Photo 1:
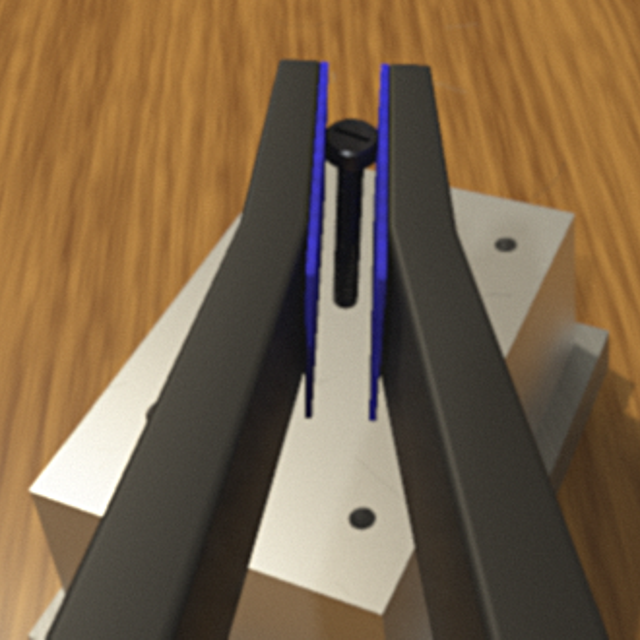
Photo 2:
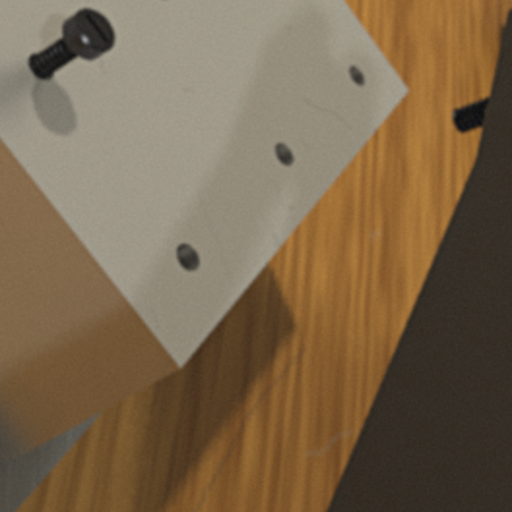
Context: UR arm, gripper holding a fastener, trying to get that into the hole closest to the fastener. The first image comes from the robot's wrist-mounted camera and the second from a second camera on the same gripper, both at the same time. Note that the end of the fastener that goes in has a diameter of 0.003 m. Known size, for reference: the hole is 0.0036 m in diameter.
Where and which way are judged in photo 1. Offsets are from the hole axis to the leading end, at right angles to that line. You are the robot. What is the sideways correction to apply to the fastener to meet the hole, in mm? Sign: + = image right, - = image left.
-1.3 mm
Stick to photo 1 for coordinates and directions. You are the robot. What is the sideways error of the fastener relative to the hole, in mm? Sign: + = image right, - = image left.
+1.3 mm
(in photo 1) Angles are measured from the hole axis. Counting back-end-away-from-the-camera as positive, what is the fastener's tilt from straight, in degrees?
-6 degrees
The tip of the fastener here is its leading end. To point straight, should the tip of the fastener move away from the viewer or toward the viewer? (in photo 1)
toward
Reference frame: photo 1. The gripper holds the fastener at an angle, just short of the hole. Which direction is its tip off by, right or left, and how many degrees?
Left, 6 degrees
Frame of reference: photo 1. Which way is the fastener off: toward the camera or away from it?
Toward the camera, 1.6 mm.
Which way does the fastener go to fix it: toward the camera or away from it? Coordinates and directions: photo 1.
Away from the camera, 1.6 mm.
